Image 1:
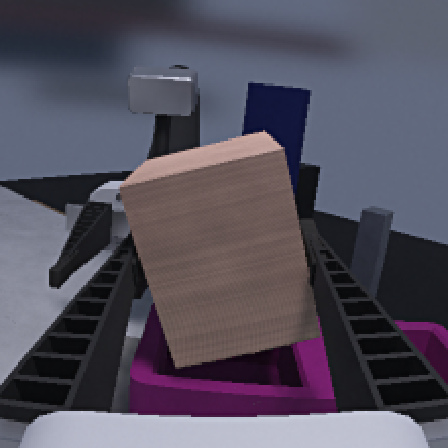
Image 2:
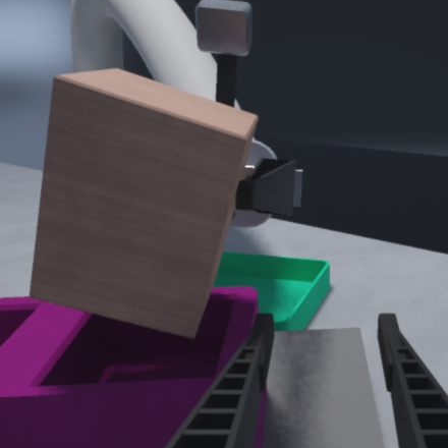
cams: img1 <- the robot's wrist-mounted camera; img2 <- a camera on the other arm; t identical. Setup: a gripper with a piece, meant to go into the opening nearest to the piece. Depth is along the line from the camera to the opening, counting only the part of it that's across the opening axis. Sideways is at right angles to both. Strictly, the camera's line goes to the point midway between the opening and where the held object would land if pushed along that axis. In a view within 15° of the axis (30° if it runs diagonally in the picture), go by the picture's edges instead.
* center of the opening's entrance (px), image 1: (230, 342)
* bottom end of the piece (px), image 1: (244, 320)
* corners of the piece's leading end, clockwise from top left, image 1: (186, 305), (295, 280), (318, 337), (178, 367)
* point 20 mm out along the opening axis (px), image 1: (235, 306)
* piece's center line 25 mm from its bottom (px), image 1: (231, 271)
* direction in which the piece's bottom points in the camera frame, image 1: [0.23, 0.94, 0.24]
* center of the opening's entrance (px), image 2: (148, 333)
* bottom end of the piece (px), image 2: (135, 286)
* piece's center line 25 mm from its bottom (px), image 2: (146, 232)
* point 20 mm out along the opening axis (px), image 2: (138, 290)
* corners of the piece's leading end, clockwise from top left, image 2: (32, 298), (89, 244), (213, 278), (192, 338)
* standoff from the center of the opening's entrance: 17.6 mm
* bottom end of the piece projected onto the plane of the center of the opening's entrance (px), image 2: (143, 323)
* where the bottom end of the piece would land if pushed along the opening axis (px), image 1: (239, 352)
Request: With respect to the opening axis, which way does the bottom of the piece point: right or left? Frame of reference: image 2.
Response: left
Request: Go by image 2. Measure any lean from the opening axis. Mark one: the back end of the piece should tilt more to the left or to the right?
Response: left
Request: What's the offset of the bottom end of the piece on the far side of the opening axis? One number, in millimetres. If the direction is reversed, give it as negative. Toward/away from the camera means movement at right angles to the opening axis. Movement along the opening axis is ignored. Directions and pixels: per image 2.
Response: 9.6
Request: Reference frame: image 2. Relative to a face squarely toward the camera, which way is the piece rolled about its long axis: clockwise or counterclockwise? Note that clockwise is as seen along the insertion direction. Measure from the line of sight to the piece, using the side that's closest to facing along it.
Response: clockwise
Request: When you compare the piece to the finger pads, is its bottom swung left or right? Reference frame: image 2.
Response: left
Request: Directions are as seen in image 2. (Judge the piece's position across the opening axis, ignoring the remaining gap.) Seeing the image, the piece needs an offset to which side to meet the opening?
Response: The right
